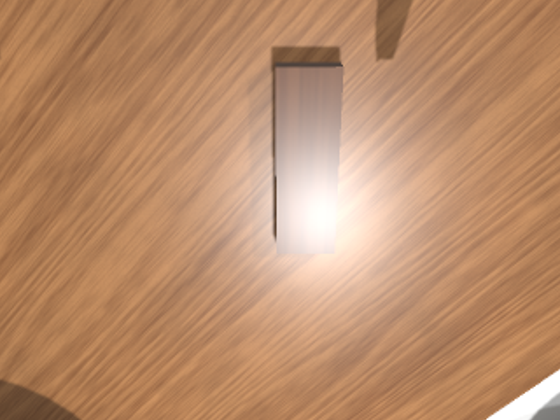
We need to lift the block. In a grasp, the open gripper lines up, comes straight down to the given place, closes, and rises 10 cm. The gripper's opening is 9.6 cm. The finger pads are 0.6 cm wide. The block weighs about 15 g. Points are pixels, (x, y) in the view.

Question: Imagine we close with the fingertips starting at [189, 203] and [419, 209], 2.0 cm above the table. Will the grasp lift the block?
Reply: No.
